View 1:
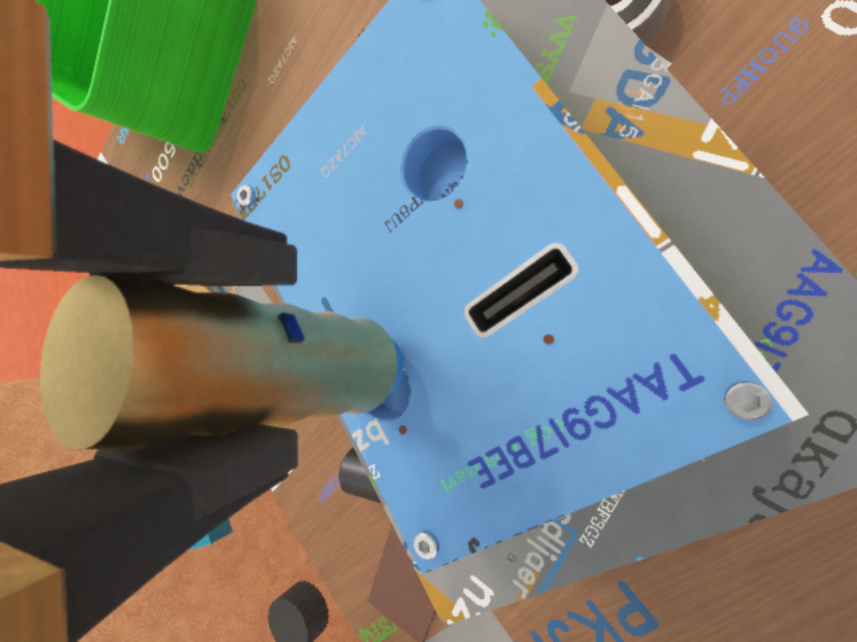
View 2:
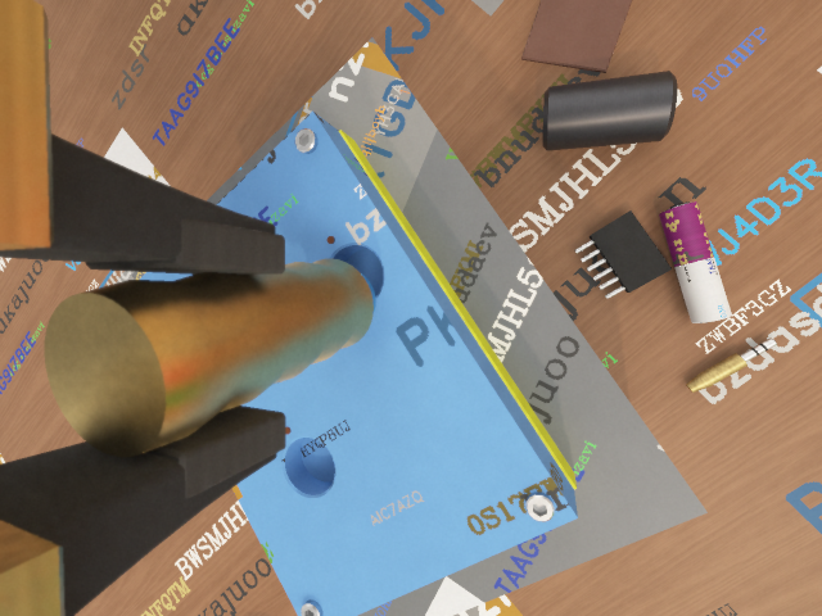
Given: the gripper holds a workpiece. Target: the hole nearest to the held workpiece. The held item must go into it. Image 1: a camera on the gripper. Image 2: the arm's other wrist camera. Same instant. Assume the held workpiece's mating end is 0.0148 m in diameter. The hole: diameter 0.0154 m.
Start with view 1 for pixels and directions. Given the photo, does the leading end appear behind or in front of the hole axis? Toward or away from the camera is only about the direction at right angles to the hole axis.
In front

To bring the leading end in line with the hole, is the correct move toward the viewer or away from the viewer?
Away

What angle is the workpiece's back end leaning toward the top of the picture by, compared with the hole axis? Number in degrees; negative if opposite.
7

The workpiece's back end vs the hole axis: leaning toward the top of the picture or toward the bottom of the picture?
Up

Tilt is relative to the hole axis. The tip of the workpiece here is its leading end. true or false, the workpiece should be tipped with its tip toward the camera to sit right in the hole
true

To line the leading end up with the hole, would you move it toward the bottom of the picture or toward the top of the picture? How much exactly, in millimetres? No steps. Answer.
Down, 5.3 mm

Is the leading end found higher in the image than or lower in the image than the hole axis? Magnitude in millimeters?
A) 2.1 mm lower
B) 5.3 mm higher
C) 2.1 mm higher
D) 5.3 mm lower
B
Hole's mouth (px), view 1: (380, 387)
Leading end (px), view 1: (377, 365)
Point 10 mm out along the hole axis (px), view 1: (354, 395)
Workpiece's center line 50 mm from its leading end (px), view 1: (155, 361)
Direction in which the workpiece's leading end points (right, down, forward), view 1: [0.45, 0.10, 0.89]
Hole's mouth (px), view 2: (353, 276)
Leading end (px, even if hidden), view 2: (349, 298)
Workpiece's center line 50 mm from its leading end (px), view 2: (164, 357)
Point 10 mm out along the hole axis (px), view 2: (333, 274)
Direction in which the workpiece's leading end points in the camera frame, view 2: [0.33, -0.17, 0.93]
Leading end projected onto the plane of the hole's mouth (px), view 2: (352, 298)
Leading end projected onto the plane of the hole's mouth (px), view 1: (381, 364)
